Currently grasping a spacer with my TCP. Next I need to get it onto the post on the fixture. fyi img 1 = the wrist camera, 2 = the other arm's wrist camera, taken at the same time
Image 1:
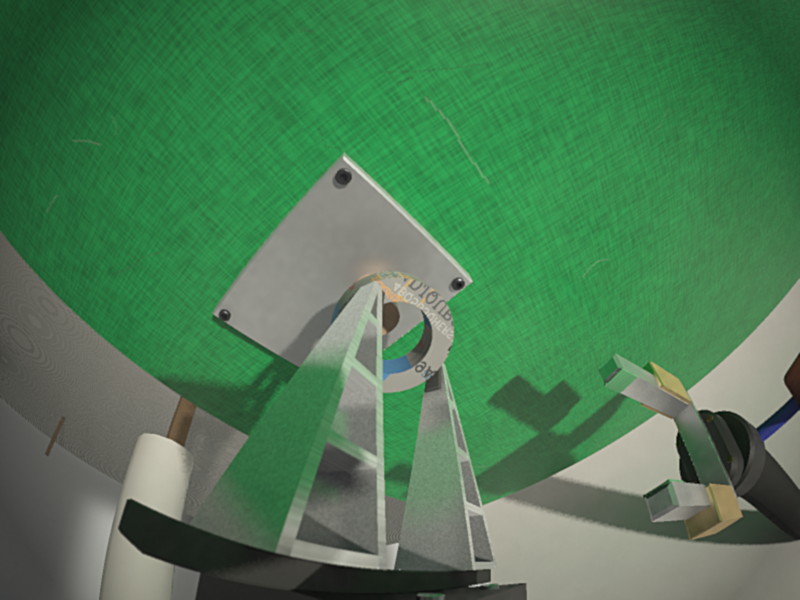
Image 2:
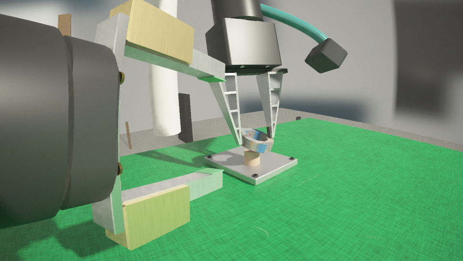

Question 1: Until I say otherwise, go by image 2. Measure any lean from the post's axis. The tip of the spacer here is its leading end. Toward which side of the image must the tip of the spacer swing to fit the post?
Right
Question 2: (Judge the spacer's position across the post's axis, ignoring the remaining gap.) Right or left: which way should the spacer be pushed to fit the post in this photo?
It should be pushed to the left.
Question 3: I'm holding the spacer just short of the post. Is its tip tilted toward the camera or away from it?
Away from the camera.
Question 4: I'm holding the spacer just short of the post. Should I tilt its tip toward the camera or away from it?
Toward the camera.
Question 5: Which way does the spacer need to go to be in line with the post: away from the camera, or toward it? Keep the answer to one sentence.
It needs to go away from the camera.
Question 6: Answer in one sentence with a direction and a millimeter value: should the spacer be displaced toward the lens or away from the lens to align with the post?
It should be displaced 4.6 mm away from the lens.
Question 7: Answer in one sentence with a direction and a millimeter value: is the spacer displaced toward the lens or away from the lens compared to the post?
It is displaced 4.6 mm toward the lens.
